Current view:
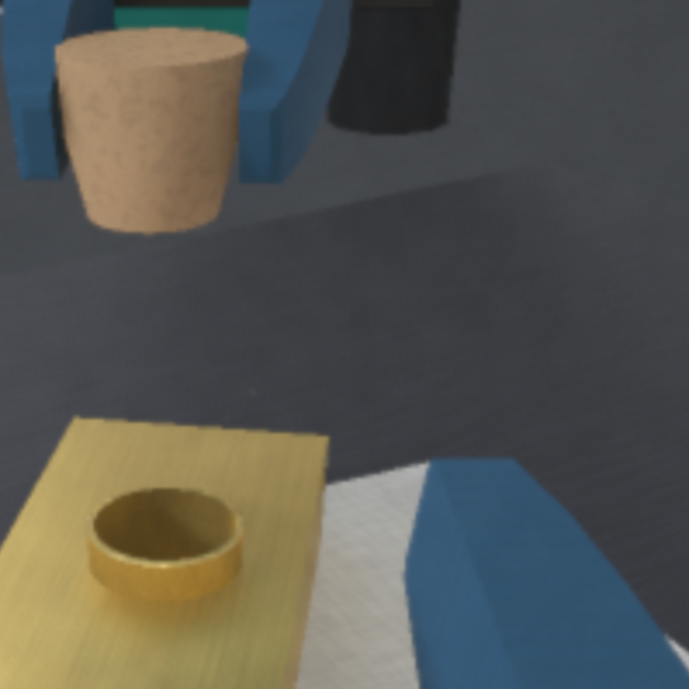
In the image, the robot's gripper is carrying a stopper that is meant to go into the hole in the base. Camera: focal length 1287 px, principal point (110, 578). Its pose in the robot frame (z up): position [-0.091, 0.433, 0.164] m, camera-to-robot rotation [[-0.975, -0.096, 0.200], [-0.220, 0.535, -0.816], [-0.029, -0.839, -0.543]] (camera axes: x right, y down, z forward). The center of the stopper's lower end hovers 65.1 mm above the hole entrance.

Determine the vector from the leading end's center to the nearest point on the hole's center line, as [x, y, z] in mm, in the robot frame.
[0.8, -12.2, 0.0]
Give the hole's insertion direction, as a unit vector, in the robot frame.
[0.00, 0.00, -1.00]
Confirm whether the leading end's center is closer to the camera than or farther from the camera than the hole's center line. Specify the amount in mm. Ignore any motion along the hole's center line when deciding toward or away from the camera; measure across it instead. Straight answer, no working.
Closer, 12.1 mm
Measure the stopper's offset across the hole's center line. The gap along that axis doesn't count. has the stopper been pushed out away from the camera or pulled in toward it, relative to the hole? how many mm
pulled in toward the camera, 12.1 mm
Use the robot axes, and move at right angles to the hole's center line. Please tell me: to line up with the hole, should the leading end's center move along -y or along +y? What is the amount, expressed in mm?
-y, 12.2 mm
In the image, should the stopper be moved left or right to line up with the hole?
Right
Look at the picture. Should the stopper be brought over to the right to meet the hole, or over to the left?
right
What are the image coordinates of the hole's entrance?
(164, 523)
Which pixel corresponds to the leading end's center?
(153, 212)
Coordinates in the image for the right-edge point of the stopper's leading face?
(218, 210)
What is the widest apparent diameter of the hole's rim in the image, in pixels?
143 px
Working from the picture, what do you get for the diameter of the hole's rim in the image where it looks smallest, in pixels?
72 px
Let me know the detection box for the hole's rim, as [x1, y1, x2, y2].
[93, 488, 236, 561]
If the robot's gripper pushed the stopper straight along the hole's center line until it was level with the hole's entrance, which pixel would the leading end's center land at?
(156, 555)
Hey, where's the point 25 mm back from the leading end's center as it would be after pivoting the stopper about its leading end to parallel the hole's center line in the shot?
(151, 46)
